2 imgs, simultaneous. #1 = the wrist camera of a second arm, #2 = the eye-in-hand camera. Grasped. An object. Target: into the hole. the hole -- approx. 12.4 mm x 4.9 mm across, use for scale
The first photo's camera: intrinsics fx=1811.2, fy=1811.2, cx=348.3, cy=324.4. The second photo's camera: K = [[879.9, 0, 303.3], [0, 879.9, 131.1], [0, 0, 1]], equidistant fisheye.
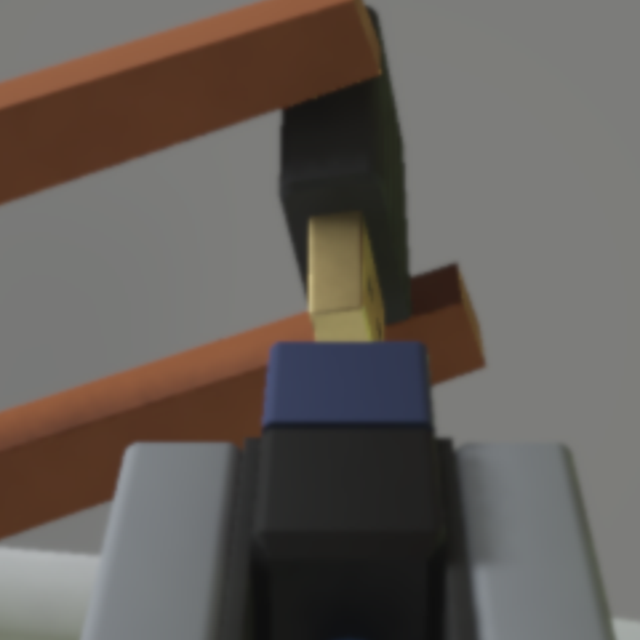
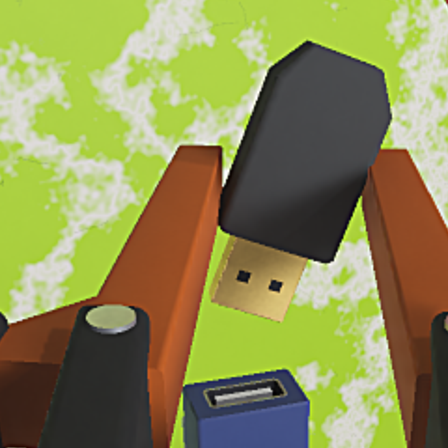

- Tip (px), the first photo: [349, 361]
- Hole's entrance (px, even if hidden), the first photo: [348, 455]
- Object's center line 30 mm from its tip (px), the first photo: [345, 130]
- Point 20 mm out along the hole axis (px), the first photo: [348, 343]
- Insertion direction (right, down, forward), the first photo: [0.00, 0.41, -0.91]
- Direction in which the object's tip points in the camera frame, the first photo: [0.01, 0.71, -0.70]
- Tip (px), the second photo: [244, 307]
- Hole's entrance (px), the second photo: [245, 393]
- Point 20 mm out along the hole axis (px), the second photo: [243, 285]
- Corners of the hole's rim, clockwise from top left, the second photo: [204, 391], [275, 379], [285, 394], [212, 406]
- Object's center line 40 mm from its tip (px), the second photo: [339, 69]
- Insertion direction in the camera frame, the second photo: [-0.02, 0.96, 0.28]
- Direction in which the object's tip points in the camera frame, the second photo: [-0.36, 0.92, 0.15]
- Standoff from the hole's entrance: 16.1 mm
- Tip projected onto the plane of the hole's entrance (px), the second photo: [245, 392]
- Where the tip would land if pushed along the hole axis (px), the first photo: [349, 453]

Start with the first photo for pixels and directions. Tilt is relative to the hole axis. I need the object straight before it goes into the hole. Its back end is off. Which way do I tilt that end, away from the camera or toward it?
Away from the camera.

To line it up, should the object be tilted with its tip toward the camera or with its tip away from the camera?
Tilt it 21° with its tip toward the camera.

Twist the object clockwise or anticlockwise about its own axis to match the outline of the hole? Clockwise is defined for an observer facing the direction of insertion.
Anticlockwise

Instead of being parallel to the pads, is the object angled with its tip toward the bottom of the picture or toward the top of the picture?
Down

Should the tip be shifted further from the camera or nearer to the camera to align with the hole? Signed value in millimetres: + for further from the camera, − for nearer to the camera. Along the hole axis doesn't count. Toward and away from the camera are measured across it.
0.2

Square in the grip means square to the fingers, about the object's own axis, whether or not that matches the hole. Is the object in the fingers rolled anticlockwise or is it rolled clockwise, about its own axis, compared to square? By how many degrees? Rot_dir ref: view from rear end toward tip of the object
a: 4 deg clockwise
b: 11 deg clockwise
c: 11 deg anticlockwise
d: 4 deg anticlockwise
c
